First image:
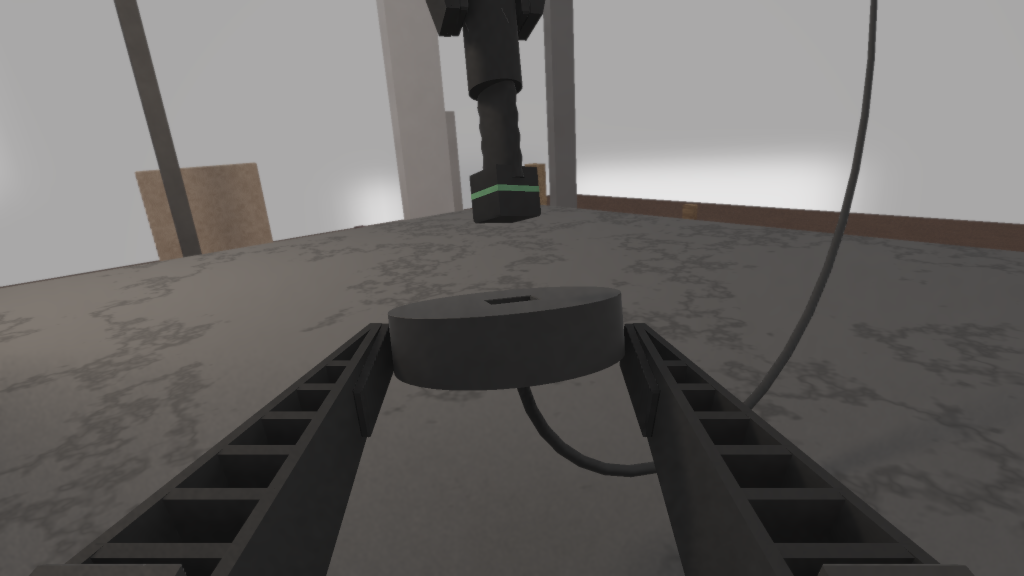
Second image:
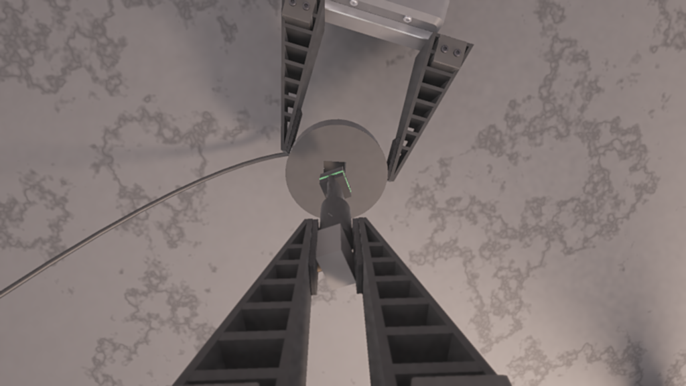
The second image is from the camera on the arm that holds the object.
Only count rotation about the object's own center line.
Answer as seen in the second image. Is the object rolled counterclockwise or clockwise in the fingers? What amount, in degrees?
counterclockwise, 19°

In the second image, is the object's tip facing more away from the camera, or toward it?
away
